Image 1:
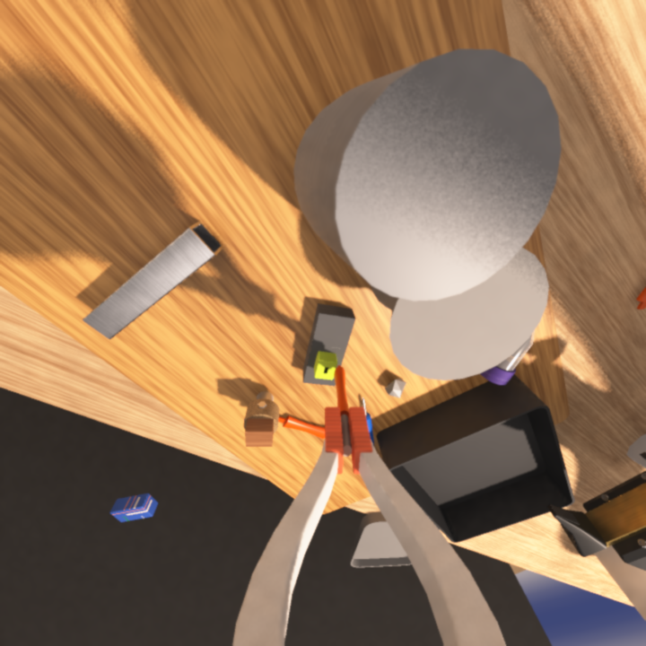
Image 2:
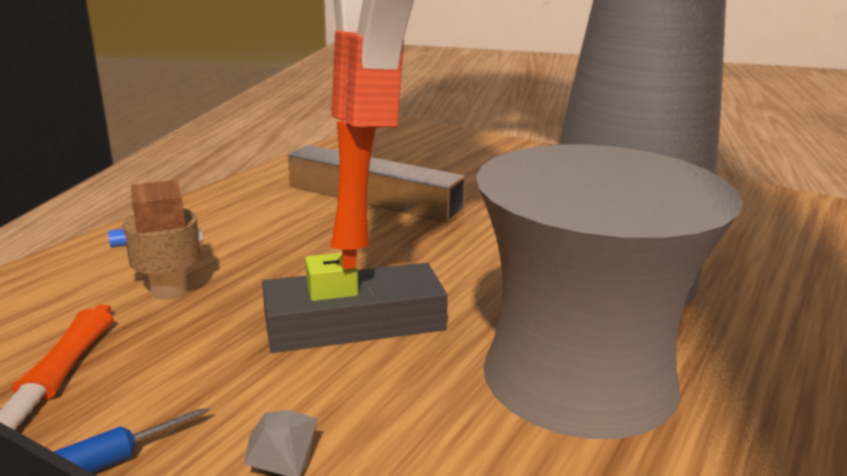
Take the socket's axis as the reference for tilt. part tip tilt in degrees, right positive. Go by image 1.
3
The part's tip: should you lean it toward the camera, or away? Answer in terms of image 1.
toward
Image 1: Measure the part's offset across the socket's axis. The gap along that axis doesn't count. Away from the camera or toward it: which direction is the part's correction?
Away from the camera.
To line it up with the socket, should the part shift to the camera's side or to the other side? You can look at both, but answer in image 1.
the other side
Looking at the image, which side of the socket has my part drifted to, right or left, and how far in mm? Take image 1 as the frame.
Right, 9.8 mm
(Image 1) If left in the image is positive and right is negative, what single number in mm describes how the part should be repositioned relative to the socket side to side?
+9.8 mm
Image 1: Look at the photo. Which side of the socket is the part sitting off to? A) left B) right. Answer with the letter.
B
